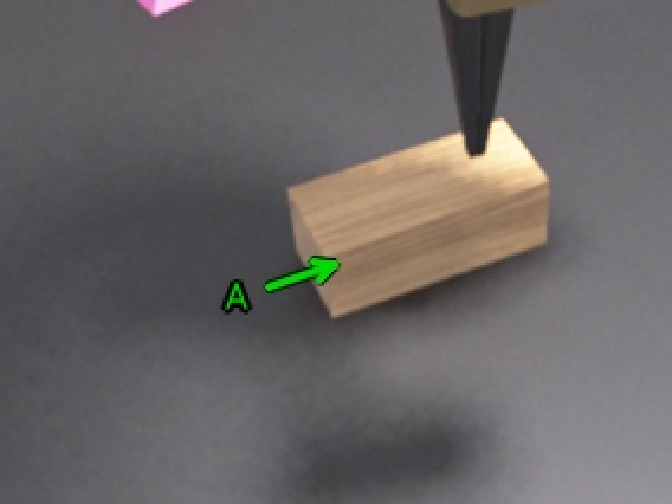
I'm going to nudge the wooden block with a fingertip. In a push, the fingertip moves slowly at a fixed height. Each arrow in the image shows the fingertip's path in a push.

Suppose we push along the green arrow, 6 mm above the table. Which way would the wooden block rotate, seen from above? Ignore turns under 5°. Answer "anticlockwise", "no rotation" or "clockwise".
no rotation
